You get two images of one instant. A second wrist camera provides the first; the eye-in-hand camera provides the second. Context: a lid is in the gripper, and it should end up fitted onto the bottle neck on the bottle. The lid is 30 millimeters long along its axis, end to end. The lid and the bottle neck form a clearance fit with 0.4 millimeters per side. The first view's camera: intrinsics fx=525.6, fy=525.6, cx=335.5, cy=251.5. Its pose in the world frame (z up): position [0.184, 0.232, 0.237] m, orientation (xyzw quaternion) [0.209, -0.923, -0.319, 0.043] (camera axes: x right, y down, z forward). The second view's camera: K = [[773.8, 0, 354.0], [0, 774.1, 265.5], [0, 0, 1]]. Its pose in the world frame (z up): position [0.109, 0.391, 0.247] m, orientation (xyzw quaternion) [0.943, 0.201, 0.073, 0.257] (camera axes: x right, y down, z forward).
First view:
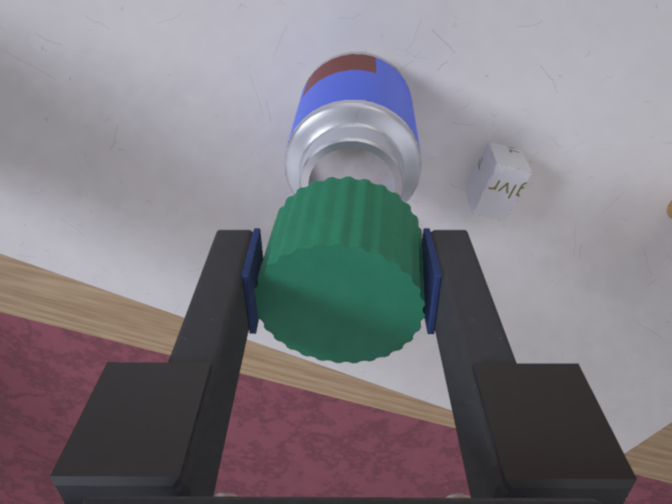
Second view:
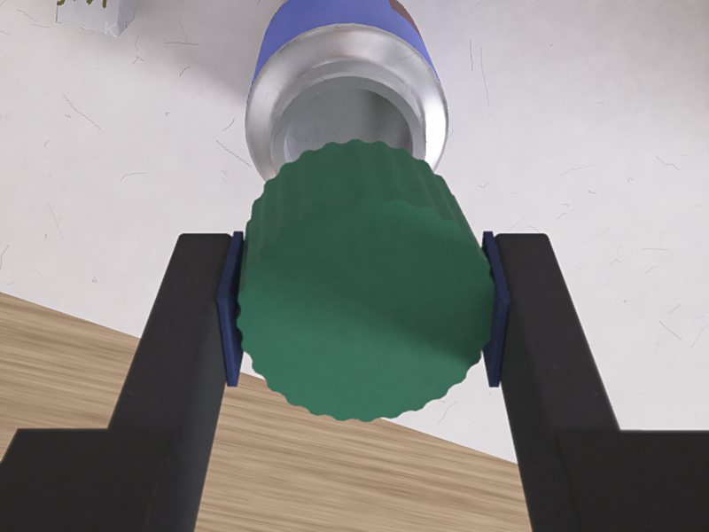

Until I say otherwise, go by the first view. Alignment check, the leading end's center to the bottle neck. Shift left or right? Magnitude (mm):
0 mm
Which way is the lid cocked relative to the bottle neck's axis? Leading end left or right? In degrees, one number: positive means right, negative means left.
2
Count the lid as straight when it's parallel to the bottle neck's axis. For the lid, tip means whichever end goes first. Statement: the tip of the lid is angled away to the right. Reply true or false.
true
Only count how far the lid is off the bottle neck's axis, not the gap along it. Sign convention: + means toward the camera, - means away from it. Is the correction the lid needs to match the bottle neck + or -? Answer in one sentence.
The correction is -.
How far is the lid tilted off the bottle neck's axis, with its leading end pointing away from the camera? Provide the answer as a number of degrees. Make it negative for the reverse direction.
-3
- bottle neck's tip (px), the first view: [351, 187]
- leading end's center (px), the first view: [347, 239]
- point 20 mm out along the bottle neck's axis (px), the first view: [349, 217]
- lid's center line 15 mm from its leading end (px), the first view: [342, 272]
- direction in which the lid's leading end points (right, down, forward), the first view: [0.10, -0.65, 0.75]
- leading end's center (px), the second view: [354, 244]
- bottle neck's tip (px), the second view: [348, 150]
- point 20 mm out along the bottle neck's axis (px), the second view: [351, 184]
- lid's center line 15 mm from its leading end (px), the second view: [361, 278]
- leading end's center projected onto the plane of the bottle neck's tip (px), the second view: [349, 168]
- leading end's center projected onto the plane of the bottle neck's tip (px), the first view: [351, 176]
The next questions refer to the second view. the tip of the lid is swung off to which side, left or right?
left
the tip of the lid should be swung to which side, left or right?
right
